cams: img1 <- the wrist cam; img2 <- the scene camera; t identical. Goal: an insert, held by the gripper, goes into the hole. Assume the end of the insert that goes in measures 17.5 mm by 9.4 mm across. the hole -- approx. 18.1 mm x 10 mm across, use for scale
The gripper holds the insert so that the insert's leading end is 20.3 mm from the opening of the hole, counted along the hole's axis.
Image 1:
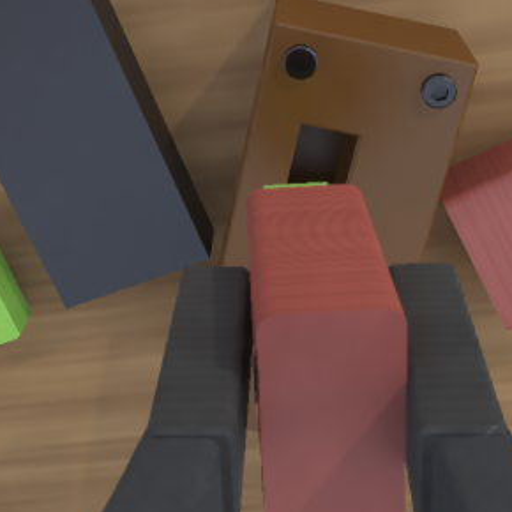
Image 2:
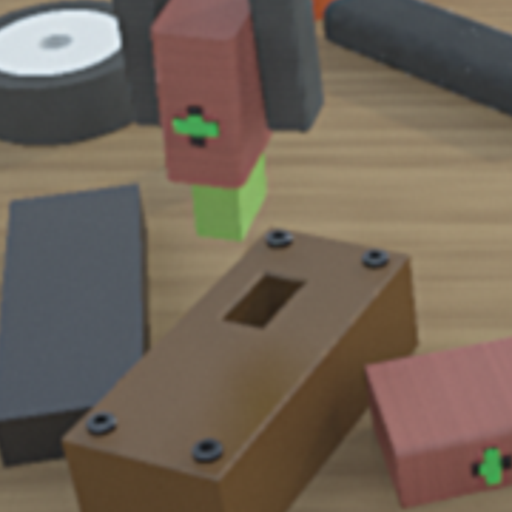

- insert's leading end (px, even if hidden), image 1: x=296, y=233
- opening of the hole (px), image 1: x=317, y=179
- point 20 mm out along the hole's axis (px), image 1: x=320, y=229
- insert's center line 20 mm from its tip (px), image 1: x=308, y=300
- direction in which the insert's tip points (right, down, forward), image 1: [-0.03, -0.33, 0.94]
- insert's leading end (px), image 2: x=232, y=216
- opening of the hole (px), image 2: x=263, y=298
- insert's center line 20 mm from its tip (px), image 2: x=225, y=130
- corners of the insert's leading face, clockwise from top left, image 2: x=222, y=191, x=264, y=196, x=241, y=241, x=198, y=236
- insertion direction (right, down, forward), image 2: [0.05, 0.82, 0.57]
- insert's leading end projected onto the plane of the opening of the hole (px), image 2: x=245, y=299
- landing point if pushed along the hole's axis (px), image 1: x=296, y=182
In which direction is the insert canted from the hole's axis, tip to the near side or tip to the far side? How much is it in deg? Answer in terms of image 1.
1° to the near side
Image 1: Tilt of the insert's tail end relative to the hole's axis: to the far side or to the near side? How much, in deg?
1° to the far side
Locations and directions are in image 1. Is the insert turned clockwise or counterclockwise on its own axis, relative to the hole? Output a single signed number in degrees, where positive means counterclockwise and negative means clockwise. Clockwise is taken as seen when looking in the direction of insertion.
14
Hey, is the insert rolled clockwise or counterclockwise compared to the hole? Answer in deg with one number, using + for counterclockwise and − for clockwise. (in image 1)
14
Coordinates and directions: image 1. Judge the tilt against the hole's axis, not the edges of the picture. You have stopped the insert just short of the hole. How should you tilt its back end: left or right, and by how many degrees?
Left, 5°
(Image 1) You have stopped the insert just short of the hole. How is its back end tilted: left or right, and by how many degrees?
Right, 5°
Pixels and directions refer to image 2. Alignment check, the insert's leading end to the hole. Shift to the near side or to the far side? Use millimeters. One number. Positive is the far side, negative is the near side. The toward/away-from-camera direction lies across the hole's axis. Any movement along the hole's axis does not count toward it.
-1
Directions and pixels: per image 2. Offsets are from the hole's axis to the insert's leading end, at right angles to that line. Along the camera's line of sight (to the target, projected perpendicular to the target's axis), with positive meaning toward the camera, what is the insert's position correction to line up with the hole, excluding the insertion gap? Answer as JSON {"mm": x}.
{"mm": 1}
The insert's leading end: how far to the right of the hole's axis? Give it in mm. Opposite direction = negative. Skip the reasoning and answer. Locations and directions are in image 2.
-4
